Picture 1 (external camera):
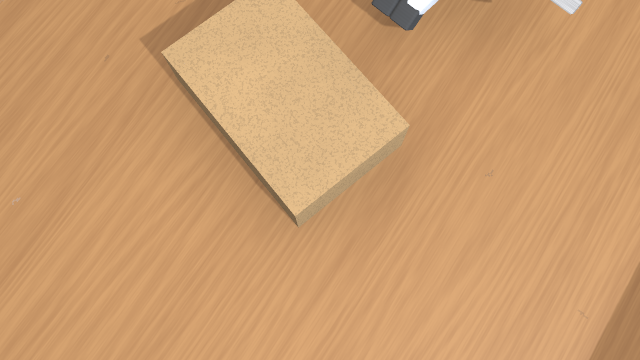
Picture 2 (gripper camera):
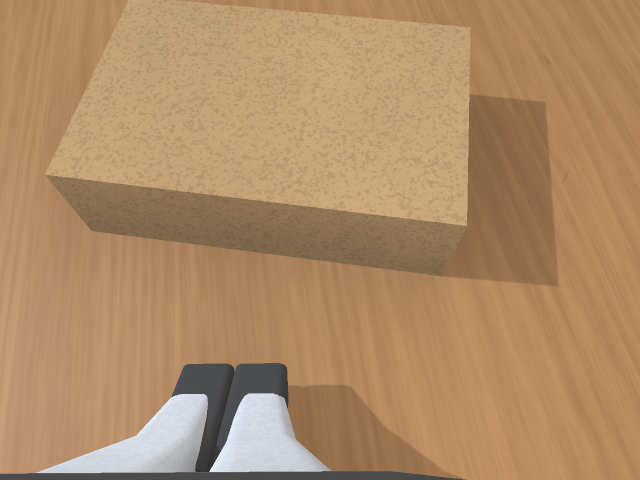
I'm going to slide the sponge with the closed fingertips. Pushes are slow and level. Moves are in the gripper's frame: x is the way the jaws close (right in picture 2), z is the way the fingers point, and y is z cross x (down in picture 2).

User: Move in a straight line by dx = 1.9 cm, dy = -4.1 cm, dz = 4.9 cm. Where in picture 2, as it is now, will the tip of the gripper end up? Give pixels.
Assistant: (325, 139)

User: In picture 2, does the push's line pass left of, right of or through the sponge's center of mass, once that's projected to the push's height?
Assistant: Right of it

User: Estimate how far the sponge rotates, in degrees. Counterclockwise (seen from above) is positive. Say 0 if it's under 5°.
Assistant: 18

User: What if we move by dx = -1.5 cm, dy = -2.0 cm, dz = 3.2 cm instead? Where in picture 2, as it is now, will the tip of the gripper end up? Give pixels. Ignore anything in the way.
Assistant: (191, 237)

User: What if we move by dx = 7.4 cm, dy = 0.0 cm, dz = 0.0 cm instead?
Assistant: (596, 381)

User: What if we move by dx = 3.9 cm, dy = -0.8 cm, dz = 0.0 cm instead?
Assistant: (424, 350)
